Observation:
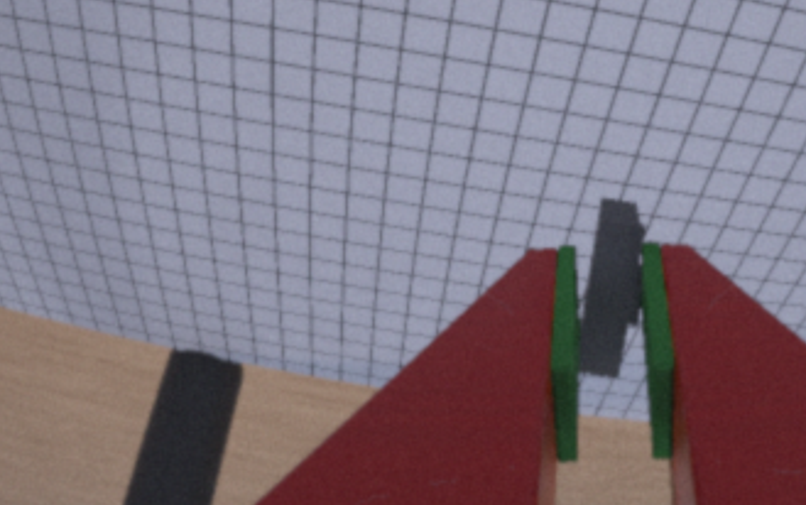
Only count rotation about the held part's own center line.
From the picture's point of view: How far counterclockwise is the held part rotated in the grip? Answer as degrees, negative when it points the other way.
-11
